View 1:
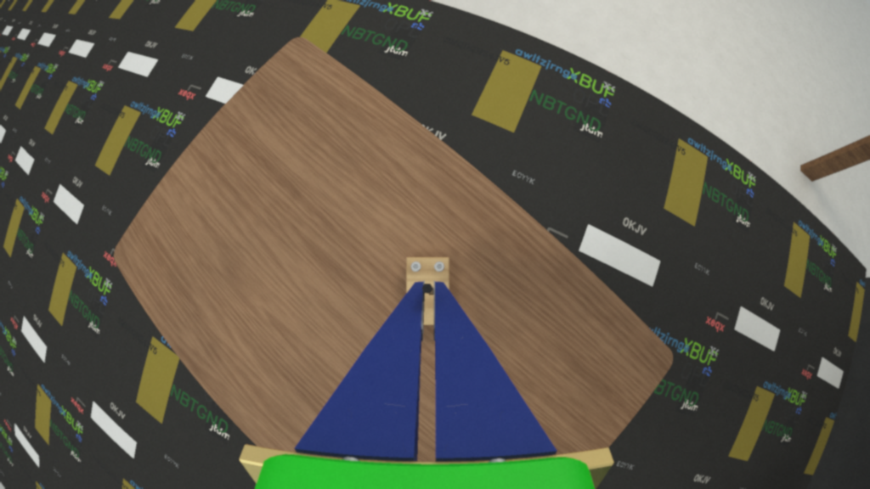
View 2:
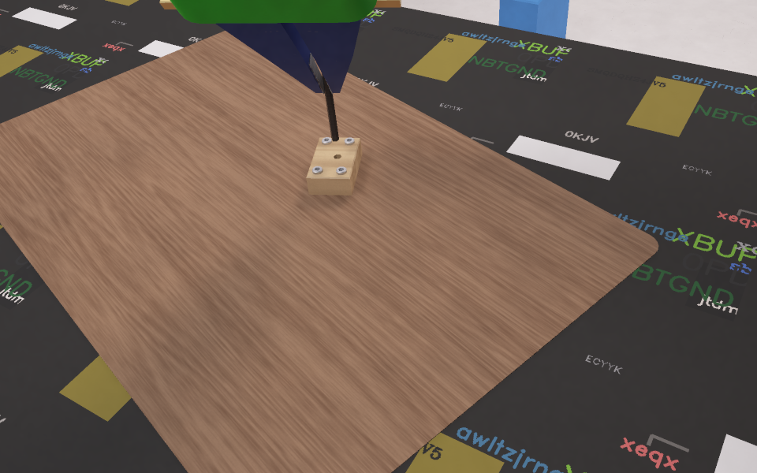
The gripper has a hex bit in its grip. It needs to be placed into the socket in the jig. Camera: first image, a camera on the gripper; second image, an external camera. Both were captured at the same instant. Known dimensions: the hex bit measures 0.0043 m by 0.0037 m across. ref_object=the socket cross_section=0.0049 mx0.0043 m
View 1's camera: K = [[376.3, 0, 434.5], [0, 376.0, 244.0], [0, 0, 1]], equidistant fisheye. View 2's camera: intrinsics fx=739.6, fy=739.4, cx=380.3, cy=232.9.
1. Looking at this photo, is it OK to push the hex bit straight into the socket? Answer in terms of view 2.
Yes. It's lined up and straight, so push it straight in.
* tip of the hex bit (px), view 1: (430, 290)
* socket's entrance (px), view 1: (431, 291)
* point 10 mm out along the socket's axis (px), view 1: (430, 290)
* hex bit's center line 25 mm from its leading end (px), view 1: (429, 289)
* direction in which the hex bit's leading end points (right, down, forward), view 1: [0.01, 0.13, 0.99]
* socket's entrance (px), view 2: (337, 156)
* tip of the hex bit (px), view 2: (335, 139)
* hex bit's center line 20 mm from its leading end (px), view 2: (330, 109)
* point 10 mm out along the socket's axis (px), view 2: (335, 142)
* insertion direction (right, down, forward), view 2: [0.07, 0.75, 0.66]
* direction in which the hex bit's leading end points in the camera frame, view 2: [0.08, 0.75, 0.66]
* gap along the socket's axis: 1.1 cm
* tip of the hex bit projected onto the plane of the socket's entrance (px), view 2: (337, 156)
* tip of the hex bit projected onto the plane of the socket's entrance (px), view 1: (431, 290)
